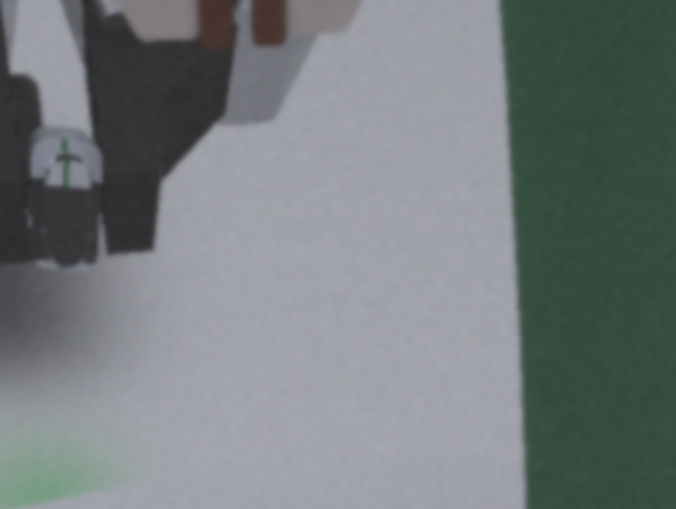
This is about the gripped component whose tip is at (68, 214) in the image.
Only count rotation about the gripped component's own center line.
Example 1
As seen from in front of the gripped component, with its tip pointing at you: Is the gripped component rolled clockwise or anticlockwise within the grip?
Clockwise
